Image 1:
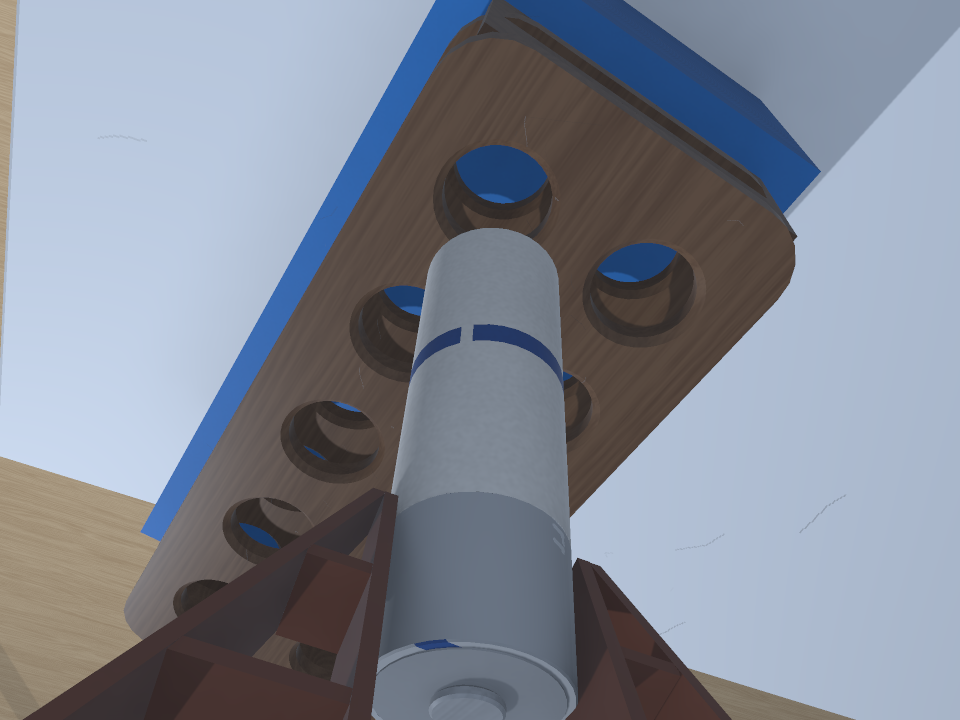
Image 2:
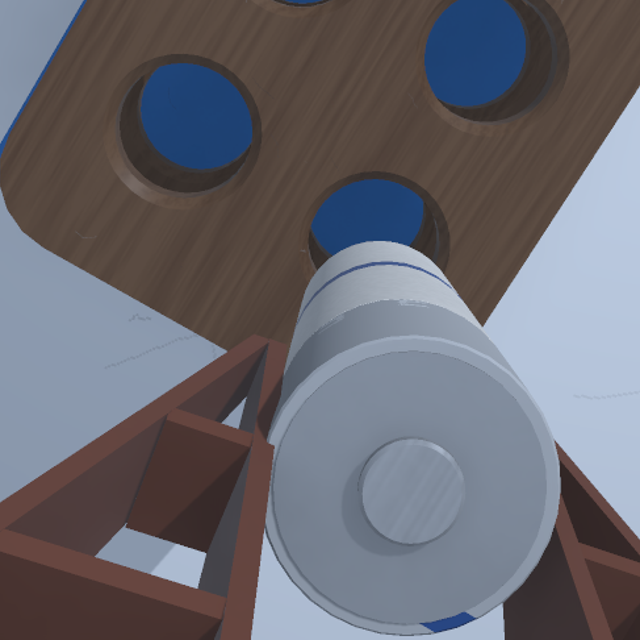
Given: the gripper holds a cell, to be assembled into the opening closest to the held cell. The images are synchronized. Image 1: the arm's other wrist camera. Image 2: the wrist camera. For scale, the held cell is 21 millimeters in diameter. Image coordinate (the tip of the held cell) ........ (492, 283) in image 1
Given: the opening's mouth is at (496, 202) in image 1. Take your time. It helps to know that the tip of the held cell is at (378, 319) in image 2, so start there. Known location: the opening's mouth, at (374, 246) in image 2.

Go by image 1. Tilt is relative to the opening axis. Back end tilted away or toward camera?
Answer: away

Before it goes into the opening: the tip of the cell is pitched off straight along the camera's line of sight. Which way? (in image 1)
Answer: Toward the lens

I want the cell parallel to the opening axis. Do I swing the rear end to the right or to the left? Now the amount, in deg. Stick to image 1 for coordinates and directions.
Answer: 3° left

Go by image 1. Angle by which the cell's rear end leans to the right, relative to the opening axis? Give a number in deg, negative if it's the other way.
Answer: 3

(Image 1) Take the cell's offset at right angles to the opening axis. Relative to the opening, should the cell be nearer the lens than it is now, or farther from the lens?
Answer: Farther

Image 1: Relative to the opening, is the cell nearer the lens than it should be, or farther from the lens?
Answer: Nearer

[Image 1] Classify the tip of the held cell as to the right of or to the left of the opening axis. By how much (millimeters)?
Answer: 1.5 mm right

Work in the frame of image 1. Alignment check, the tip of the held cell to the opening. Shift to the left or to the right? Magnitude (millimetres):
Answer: 1.5 mm left

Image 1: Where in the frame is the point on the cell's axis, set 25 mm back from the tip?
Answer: (486, 387)

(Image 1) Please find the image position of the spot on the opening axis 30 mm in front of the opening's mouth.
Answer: (486, 266)

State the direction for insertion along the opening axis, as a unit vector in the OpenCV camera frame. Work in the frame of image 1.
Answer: [0.07, -0.52, 0.85]

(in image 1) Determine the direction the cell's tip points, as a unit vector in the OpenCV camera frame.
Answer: [0.05, -0.64, 0.76]

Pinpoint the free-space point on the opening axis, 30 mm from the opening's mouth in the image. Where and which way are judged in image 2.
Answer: (386, 299)

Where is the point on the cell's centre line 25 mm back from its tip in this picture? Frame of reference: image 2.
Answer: (386, 356)

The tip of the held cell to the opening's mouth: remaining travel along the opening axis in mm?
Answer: 37.3 mm

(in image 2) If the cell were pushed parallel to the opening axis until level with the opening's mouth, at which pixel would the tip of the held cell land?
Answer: (365, 249)

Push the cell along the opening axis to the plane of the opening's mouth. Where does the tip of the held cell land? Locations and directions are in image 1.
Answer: (504, 200)

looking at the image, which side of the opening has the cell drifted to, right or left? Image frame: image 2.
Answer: left

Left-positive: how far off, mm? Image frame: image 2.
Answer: 1.5 mm
